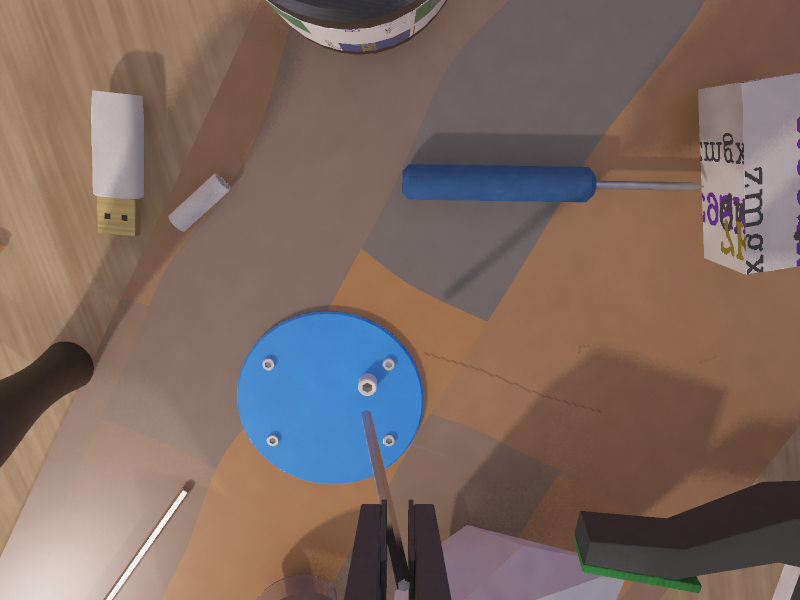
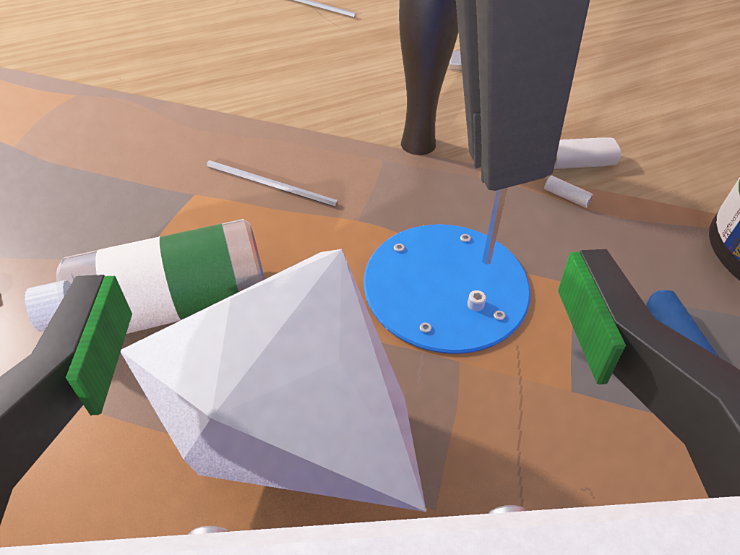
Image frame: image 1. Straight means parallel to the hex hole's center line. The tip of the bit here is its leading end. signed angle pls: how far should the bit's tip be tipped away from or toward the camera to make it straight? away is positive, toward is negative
+5°

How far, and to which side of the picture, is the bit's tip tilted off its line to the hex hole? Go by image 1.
10° to the left

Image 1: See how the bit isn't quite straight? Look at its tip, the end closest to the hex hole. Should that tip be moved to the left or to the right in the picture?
Right
